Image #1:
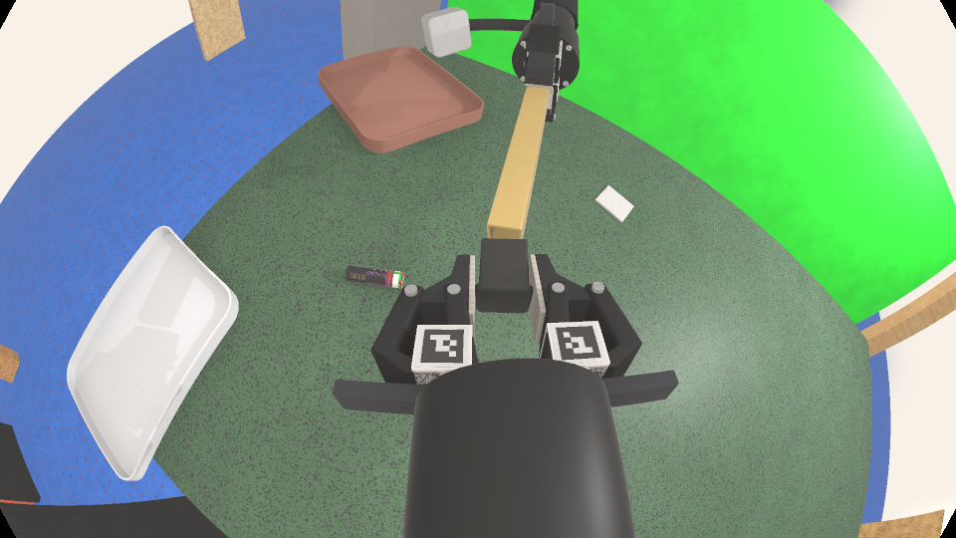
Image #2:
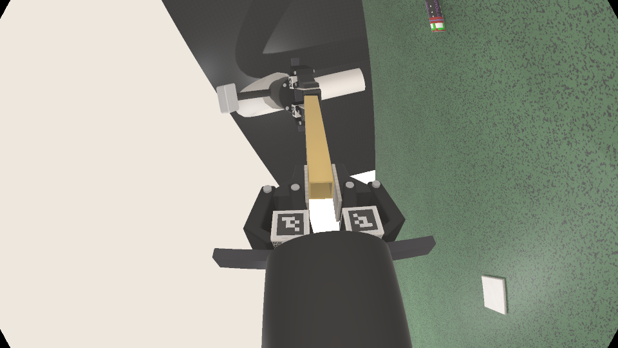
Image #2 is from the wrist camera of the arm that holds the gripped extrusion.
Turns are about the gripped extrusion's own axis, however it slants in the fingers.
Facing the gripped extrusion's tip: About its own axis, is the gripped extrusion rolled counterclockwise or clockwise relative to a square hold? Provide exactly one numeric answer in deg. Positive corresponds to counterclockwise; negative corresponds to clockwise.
1
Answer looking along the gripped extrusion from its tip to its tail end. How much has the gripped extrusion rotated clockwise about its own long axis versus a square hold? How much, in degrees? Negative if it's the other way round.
-1
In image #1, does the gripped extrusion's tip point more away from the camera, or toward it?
Toward
